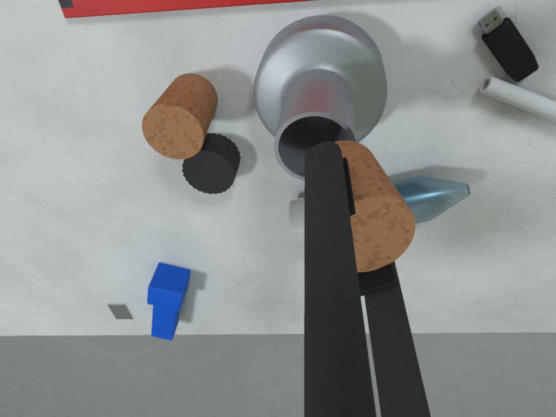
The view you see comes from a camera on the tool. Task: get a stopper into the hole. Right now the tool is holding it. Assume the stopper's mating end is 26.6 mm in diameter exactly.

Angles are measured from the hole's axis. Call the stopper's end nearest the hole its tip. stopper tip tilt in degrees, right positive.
-11
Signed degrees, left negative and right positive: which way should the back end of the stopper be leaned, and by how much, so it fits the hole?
-11°
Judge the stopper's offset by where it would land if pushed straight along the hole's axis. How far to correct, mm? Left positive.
10.1 mm
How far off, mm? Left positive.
-10.1 mm
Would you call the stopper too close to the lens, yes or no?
No
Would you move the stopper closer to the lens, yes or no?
Yes
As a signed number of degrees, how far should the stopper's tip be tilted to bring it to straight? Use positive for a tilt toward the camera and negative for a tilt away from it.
+6°
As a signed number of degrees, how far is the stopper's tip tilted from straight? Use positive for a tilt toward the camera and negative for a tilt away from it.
-6°
